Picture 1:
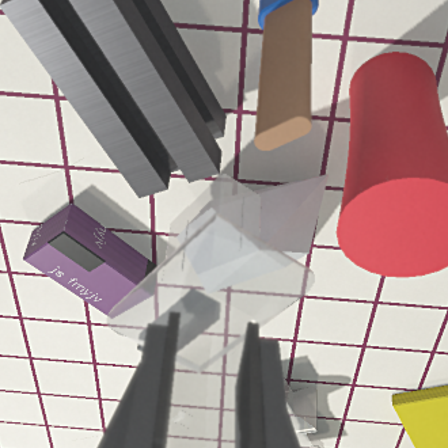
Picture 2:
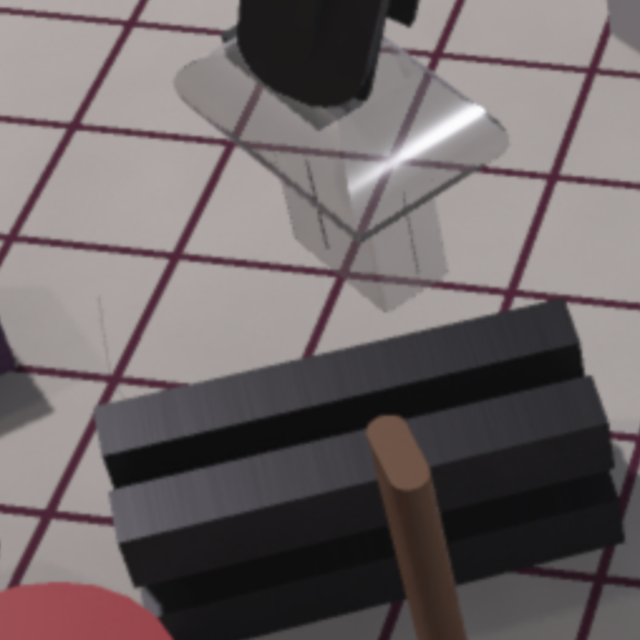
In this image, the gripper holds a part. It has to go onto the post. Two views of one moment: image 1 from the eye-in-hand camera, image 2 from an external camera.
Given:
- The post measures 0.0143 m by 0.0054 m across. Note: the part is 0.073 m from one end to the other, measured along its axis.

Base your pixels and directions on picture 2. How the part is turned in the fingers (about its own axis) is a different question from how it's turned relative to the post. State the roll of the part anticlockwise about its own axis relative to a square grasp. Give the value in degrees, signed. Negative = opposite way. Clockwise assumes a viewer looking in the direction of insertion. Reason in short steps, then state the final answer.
Across its leading end, its midline runs from (339, 277) to (403, 236)
Square in the fingers, that would run from (356, 284) to (387, 229)
So it's rolled about 30° clockwise
Final answer: -30

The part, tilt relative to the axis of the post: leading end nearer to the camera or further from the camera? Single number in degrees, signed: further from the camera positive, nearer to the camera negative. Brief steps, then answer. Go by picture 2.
Leading end at (371, 256)
20 mm back along its center line: (347, 142)
If it were straight, that would be at (345, 140)
The difference has a component of 2.9 px nearer to the camera
At about 5.29 px/mm, that's 2.9 / 5.29 = 0.5 mm
Its rear end leans asin(0.5 / 20) = 1° that way, so its leading end points further from the camera
Final answer: 1

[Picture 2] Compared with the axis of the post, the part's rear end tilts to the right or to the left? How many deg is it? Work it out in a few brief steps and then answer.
Leading end at (371, 256)
20 mm back along its center line: (347, 142)
If it were straight, that would be at (345, 140)
The difference has a component of 1.0 px to the right
At about 8.26 px/mm, that's 1.0 / 8.26 = 0.1 mm
Its rear end leans asin(0.1 / 20) = 0° that way
Final answer: 0°

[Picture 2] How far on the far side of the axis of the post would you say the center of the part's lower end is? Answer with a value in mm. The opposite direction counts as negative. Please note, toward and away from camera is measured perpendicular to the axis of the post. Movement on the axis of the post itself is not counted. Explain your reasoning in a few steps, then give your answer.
Picture 2: leading end at (371, 256), post at (398, 452)
Picture 1: leading end at (215, 210), post at (282, 134)
Let g be the gap along the axis, d the offset away from picture 2's camera, and s the offset to the right in picture 2
s ≈ 2.3 mm
In picture 2 it looks 25.5 mm out along the axis: 0.68 g + 0.73 d = 25.5
In picture 1 it looks -13.6 mm across the axis (right is positive): -0.92 d - 0.38 s = -13.6
Solving: g = 22.7 mm, d = 13.8 mm
Final answer: 13.8

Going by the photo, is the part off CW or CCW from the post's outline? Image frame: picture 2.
It's off 19° CCW.

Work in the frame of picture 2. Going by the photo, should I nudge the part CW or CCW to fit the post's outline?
Nudge it 19° CW.
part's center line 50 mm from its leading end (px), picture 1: (196, 410)
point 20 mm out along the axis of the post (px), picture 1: (279, 193)
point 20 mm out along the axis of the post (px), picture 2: (373, 347)
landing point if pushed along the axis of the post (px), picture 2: (398, 376)
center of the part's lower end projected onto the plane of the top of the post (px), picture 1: (223, 142)

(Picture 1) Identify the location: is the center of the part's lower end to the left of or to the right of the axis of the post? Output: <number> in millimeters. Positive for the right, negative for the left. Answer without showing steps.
-13.4
